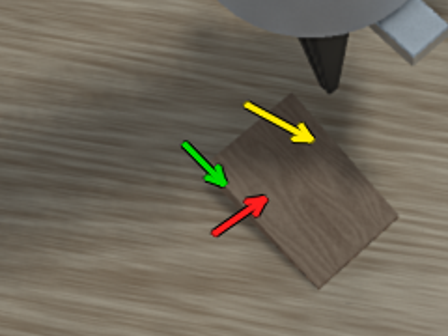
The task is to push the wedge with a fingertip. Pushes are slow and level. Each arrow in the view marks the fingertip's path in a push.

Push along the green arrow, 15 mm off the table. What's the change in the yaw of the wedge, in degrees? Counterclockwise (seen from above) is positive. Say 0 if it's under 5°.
13
